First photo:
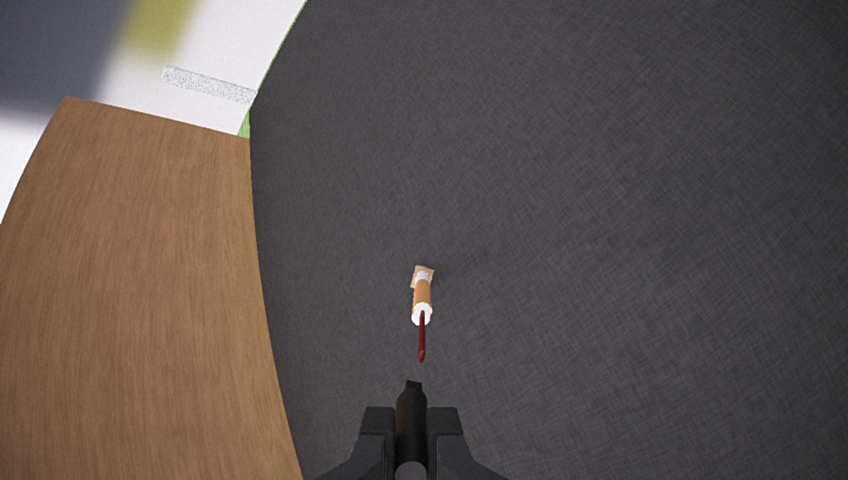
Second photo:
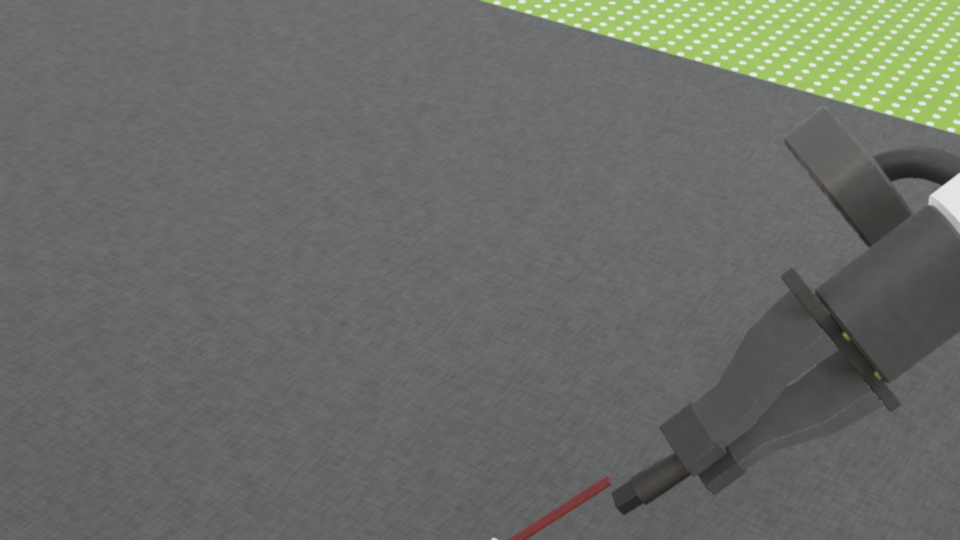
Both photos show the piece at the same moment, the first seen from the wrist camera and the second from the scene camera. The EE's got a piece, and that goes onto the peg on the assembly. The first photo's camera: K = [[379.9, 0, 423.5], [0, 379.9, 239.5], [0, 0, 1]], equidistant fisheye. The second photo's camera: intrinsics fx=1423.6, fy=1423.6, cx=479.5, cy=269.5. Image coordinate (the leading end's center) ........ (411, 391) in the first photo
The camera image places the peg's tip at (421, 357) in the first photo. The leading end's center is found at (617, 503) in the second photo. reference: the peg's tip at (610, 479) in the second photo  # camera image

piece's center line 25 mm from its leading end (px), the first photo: (411, 425)
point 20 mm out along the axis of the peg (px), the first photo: (421, 379)
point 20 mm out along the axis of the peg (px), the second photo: (648, 454)
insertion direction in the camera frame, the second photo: [-0.79, 0.56, 0.26]
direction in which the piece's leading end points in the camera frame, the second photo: [-0.80, 0.55, 0.25]
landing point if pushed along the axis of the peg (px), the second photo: (617, 504)
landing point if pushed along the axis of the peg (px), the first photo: (411, 390)
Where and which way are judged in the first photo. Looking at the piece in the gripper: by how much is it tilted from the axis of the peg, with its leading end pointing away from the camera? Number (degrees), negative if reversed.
0
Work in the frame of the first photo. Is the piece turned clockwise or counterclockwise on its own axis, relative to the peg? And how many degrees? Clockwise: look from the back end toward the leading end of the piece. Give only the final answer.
2° counterclockwise
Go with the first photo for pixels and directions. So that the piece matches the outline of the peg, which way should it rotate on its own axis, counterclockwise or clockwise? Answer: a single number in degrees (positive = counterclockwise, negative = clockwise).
-2
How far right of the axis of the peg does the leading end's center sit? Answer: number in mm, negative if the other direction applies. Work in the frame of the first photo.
-3.4
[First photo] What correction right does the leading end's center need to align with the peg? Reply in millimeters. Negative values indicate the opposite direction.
3.4
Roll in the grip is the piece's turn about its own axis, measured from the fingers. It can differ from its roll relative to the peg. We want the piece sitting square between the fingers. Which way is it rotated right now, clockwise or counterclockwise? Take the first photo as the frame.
Right now it's rotated clockwise, by 12°.
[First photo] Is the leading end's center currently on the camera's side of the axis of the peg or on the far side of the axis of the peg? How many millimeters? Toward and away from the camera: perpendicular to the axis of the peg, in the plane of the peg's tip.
15.0 mm to the far side
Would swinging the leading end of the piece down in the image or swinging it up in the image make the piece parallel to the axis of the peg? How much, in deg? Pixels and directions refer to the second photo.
1° down
